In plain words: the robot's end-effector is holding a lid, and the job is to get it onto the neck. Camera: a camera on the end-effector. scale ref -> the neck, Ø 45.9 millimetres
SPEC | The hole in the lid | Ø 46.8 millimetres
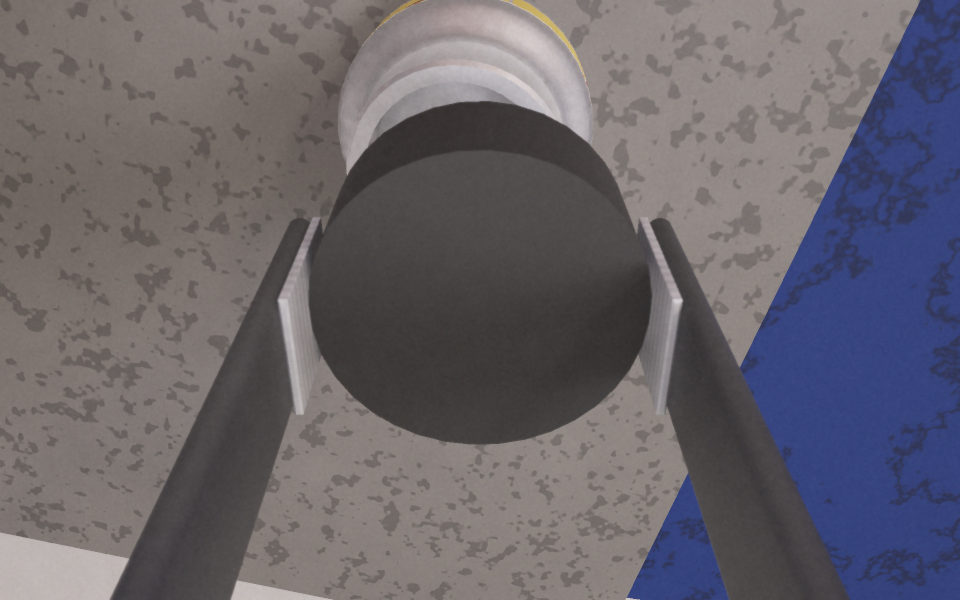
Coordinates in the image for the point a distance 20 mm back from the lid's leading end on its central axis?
(479, 305)

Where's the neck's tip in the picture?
(456, 174)

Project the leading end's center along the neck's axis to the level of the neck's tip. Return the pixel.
(486, 182)

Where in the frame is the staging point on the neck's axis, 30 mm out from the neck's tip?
(444, 234)

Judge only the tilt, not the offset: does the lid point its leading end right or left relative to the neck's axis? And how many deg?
Left, 3°

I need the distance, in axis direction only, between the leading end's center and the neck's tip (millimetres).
30.6 mm

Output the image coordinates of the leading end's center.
(479, 245)

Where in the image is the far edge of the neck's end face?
(443, 268)

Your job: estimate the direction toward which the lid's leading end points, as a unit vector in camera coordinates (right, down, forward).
[0.00, -0.51, 0.86]

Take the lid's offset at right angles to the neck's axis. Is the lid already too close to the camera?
No

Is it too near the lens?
No

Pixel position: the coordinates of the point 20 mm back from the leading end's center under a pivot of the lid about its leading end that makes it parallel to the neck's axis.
(474, 302)

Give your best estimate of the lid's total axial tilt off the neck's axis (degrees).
3°
